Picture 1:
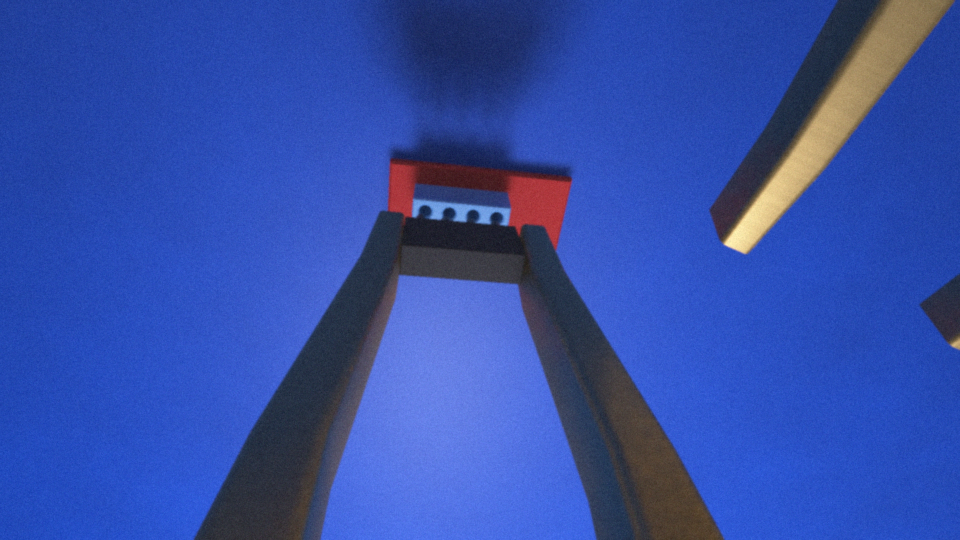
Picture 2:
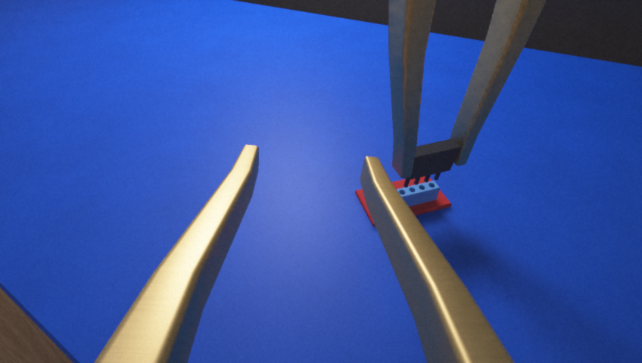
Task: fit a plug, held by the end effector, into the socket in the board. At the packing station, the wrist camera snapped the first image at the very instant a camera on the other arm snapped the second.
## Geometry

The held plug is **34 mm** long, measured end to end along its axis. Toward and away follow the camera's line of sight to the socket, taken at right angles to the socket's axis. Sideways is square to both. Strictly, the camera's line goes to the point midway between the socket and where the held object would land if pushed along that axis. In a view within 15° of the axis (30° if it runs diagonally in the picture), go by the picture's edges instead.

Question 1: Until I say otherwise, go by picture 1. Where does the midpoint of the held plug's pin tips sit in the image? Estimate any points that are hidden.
(458,221)
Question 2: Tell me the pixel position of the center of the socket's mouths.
(461,214)
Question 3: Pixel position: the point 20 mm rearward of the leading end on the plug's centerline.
(460,245)
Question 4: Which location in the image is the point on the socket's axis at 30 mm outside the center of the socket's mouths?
(463,259)
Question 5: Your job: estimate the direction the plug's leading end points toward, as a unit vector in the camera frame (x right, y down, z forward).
[-0.07, -0.42, 0.91]
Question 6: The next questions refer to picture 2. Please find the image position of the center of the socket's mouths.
(417,188)
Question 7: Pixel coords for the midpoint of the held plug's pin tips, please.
(421,182)
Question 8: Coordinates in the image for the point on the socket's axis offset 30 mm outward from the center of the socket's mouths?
(425,156)
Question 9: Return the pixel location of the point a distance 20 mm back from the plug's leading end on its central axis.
(428,162)
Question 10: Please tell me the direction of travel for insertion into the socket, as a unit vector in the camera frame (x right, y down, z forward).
[0.02, 0.72, 0.69]
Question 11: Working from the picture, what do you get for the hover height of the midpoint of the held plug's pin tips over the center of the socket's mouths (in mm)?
6.7
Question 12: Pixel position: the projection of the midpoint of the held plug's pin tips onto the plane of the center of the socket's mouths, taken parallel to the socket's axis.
(419,188)
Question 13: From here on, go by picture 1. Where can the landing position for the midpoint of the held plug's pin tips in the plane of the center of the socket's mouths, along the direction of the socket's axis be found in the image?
(457,213)
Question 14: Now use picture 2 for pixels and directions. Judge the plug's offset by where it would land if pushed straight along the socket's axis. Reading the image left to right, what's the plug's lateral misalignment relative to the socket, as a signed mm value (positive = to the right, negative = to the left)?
+1.3 mm
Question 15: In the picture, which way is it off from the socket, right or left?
right
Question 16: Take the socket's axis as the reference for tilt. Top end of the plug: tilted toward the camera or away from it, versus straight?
Toward
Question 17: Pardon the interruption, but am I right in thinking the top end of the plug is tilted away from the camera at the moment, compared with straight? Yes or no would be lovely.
No
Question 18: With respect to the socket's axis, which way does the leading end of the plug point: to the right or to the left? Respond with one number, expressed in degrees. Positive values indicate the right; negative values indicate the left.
-4
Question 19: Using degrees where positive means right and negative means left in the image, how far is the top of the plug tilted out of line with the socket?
4°
